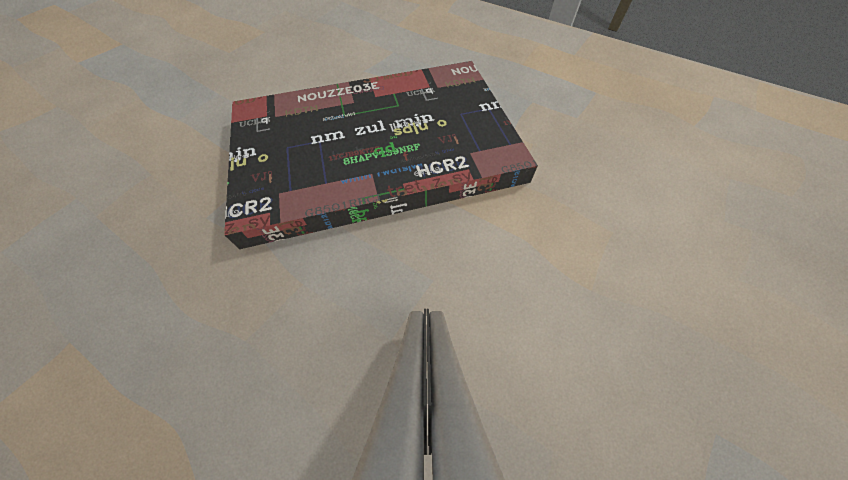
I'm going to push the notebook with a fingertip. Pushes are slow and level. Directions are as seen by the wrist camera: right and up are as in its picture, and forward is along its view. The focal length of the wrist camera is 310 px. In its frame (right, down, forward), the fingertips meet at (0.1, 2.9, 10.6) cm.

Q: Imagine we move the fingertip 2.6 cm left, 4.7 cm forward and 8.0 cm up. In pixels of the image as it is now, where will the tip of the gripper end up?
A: (372, 137)

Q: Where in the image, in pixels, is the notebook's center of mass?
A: (374, 140)

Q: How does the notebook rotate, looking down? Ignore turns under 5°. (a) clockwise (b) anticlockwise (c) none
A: c

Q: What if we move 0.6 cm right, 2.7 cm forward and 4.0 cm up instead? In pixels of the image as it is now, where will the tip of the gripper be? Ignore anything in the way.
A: (440, 215)

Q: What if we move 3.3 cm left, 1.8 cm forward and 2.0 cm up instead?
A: (343, 262)

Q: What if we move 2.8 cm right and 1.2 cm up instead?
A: (508, 291)

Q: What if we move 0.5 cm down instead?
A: (426, 341)
